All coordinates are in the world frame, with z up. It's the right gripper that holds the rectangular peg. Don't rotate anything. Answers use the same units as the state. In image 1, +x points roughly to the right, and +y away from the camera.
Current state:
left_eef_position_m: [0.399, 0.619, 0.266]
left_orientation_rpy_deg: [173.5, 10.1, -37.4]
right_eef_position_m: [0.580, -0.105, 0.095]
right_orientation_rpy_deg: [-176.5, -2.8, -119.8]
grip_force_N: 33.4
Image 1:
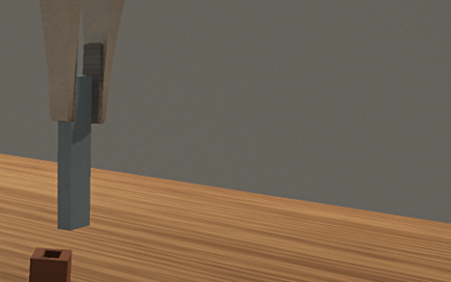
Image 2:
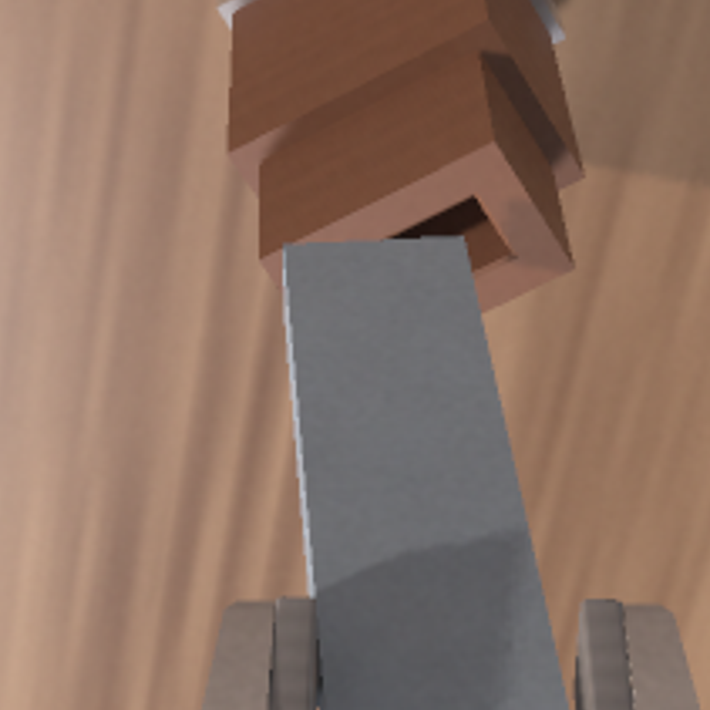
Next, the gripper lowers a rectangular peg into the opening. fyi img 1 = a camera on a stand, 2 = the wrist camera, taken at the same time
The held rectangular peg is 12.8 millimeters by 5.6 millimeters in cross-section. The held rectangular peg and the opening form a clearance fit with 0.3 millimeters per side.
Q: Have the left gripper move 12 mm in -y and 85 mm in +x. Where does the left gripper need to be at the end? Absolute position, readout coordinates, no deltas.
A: [0.484, 0.607, 0.266]
